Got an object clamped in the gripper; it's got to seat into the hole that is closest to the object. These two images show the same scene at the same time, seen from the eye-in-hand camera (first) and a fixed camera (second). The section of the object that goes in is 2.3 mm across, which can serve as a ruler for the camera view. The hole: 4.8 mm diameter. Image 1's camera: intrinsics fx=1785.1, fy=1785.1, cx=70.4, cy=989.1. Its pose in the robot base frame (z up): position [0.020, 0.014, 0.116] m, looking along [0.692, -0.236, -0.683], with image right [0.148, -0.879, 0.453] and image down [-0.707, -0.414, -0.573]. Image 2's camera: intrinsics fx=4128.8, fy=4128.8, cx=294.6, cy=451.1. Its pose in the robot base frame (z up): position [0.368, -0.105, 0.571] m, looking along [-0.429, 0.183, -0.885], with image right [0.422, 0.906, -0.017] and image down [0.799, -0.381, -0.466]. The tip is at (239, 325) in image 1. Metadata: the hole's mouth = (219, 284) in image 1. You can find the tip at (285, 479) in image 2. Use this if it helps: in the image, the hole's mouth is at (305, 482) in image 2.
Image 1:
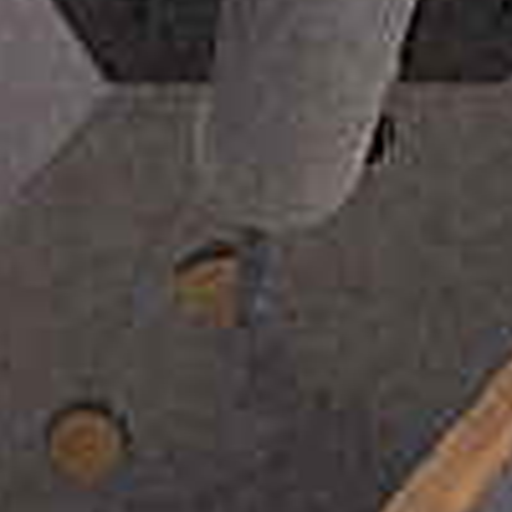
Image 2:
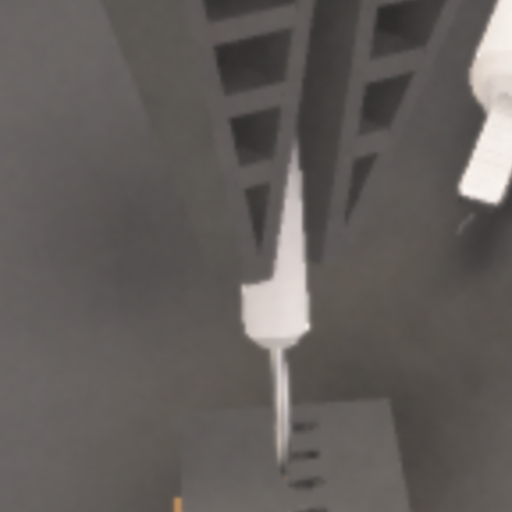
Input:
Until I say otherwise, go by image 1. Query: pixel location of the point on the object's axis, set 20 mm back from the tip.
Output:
(275, 162)
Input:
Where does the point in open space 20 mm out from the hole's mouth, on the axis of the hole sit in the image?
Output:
(251, 112)
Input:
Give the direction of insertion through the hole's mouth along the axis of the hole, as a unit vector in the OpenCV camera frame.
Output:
[0.00, 0.05, 1.00]
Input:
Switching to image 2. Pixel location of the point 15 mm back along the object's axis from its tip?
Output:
(279, 375)
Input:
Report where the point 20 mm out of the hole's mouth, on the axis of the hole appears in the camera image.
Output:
(297, 342)
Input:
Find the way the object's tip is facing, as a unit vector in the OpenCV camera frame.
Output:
[0.06, 0.95, 0.30]
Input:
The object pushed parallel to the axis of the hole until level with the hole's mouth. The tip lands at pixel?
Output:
(285, 480)
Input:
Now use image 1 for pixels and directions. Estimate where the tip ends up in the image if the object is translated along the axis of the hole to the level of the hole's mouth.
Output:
(239, 326)
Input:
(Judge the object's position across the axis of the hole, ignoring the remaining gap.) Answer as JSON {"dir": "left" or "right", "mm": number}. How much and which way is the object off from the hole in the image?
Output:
{"dir": "right", "mm": 1.8}
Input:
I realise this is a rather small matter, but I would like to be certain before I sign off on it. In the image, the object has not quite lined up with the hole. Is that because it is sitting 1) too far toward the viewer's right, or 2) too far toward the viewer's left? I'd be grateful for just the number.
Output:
1
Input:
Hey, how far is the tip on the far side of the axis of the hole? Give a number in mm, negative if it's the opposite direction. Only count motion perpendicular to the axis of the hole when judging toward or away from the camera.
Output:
-2.4
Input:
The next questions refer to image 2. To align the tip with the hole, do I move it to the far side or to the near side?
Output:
near side
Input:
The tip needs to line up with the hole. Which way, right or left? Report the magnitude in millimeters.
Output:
right, 2.7 mm
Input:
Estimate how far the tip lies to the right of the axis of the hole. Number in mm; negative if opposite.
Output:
-2.7
